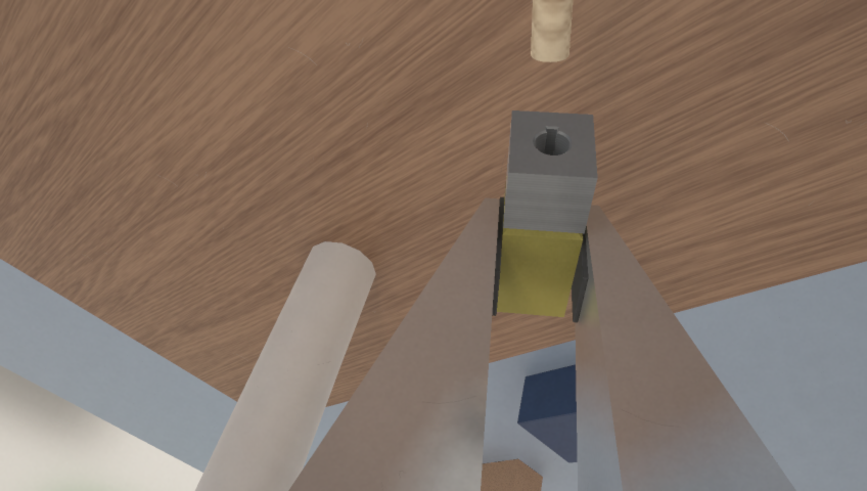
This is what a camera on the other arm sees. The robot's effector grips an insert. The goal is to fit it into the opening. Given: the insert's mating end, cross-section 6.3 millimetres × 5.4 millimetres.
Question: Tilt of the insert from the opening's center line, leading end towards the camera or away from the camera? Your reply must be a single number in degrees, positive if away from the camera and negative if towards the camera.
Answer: -14

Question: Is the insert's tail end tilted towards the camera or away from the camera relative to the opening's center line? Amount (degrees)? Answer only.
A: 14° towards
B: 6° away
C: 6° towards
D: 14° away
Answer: D

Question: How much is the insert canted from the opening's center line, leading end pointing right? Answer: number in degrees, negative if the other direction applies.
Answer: 5

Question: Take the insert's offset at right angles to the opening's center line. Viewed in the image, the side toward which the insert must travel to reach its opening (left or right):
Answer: Right
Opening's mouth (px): (552, 142)
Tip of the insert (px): (549, 55)
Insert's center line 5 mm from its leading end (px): (551, 20)
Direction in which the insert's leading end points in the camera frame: [0.05, 0.82, 0.58]
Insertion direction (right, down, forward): [0.03, 0.64, 0.77]
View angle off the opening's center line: 50°
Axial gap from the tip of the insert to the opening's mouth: 0.0160 m
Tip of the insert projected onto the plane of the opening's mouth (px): (538, 141)
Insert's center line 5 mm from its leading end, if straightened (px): (554, 24)
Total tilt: 15°
